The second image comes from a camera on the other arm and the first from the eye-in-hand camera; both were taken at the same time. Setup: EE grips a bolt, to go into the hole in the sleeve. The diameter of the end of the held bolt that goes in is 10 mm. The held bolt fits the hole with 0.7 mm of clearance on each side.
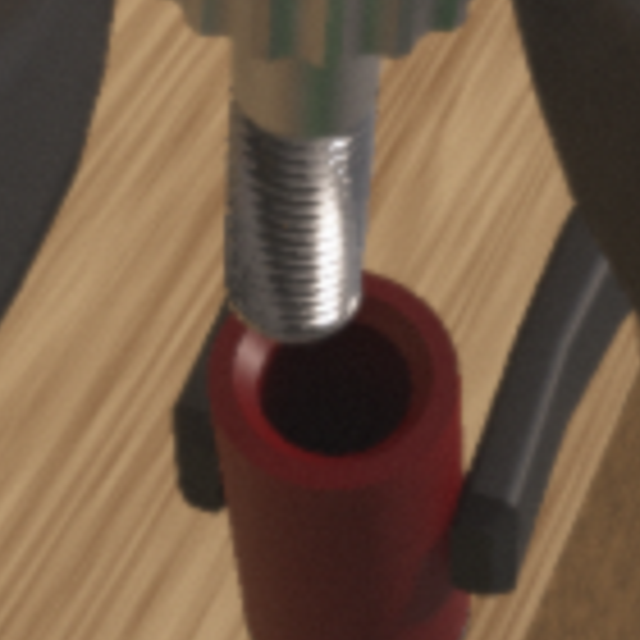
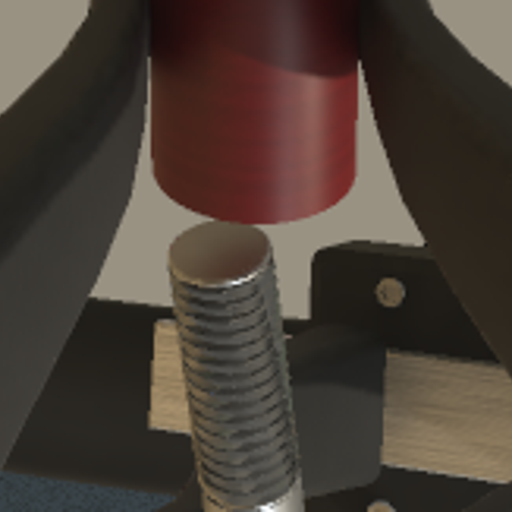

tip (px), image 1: (291, 284)
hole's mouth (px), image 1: (333, 374)
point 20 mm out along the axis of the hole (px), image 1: (316, 209)
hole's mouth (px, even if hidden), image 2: (253, 166)
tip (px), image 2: (219, 249)
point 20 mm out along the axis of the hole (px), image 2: (252, 352)
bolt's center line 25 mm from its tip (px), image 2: (248, 470)
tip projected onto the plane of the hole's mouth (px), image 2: (219, 174)
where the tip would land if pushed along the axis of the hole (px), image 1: (298, 346)
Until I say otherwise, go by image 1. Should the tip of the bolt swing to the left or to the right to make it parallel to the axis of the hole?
right
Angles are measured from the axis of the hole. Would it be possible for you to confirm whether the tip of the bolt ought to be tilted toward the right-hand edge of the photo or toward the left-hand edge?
It ought to be tilted toward the right-hand edge.
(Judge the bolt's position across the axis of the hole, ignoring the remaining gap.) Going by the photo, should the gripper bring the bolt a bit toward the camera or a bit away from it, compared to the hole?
A bit toward the camera, 3 mm.
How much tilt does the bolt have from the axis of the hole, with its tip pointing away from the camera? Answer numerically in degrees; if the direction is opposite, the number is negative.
3
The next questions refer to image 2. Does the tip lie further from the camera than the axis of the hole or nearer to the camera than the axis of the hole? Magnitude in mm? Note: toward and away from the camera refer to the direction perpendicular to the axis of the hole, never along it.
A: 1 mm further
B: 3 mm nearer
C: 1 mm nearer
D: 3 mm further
C
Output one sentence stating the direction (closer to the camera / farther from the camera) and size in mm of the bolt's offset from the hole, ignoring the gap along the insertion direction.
The bolt is 1 mm closer to the camera.
